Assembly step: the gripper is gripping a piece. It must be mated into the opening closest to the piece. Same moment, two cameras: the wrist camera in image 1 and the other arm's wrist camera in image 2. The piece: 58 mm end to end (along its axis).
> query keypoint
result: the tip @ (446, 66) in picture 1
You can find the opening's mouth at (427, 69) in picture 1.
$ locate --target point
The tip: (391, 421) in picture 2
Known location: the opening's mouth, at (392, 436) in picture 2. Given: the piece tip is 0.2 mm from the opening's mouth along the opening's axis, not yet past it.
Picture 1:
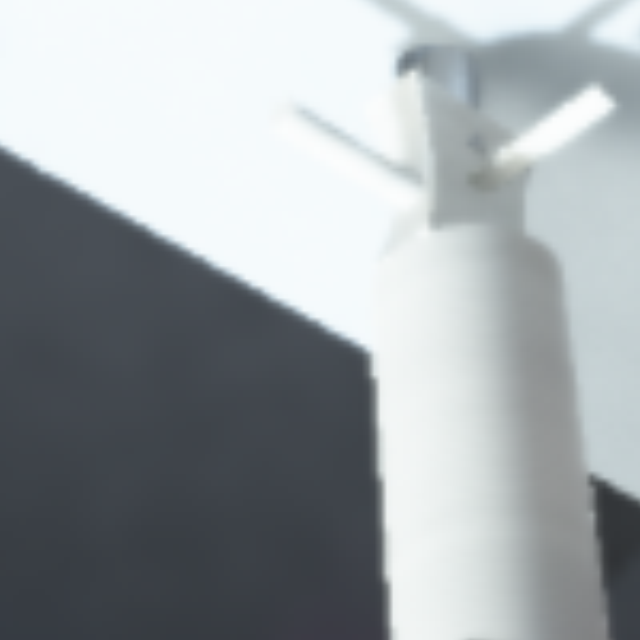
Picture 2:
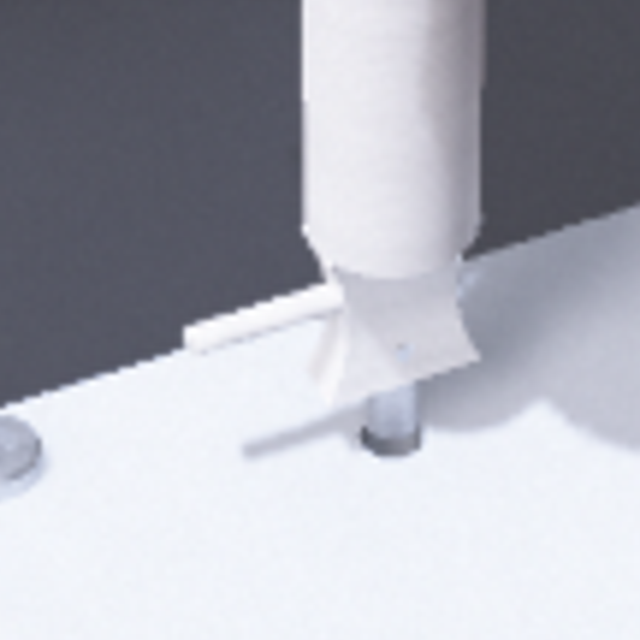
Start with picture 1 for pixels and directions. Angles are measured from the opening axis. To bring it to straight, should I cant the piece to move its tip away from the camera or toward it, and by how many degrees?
Tip toward the camera, 2°
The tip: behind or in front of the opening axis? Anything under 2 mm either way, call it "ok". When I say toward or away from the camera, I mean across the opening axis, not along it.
ok
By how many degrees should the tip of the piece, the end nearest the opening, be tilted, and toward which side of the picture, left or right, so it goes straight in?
2° to the right
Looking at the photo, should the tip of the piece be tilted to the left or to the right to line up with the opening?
To the right.
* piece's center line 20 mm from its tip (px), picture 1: (470, 319)
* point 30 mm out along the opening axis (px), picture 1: (443, 474)
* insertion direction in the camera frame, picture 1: [0.04, -0.83, 0.56]
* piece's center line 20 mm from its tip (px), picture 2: (391, 194)
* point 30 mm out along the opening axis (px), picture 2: (403, 100)
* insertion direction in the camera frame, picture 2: [0.08, 0.69, 0.71]
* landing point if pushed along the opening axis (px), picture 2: (391, 423)
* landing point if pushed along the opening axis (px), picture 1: (446, 63)
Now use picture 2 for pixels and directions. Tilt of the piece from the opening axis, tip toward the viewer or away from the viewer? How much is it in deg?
2° toward
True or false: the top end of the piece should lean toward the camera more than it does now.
True
